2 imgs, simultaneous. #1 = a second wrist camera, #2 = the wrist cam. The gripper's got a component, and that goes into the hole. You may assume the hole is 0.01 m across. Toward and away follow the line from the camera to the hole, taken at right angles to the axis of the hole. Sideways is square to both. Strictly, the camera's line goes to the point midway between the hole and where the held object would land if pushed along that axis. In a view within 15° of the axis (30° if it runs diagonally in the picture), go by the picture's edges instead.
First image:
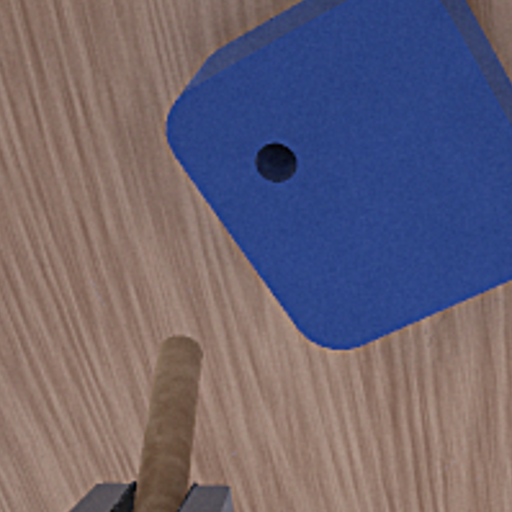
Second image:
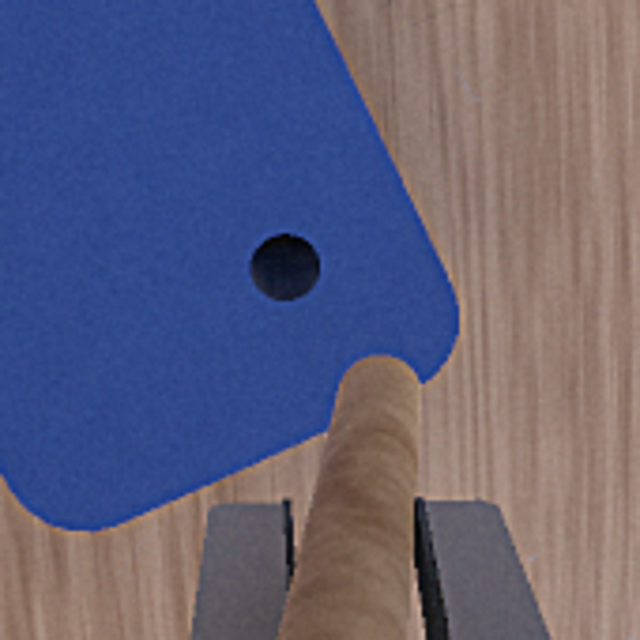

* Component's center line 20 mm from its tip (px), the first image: (170, 427)
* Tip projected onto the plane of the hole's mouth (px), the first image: (252, 190)
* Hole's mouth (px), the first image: (276, 162)

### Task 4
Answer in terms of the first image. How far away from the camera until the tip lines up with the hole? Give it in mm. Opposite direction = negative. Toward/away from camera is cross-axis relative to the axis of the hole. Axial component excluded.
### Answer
-9

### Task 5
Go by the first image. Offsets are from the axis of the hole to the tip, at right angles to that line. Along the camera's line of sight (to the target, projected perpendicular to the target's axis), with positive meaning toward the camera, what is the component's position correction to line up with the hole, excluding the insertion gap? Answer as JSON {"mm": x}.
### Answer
{"mm": 9}
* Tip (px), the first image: (180, 353)
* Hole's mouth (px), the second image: (285, 267)
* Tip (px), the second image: (380, 395)
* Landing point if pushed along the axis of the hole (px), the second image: (331, 221)

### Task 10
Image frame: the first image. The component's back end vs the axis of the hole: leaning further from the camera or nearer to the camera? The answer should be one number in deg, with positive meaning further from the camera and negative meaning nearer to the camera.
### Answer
0
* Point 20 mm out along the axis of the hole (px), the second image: (291, 311)
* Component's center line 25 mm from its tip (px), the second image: (367, 479)

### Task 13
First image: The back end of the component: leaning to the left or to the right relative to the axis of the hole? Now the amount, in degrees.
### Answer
9 deg right

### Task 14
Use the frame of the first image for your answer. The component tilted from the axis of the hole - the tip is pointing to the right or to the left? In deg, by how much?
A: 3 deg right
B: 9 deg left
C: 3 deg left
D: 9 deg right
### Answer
B
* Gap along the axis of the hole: 68 mm

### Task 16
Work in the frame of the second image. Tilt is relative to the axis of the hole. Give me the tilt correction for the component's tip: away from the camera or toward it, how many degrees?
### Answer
Toward the camera, 6°

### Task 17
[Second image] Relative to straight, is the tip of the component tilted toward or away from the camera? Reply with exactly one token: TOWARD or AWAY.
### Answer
AWAY
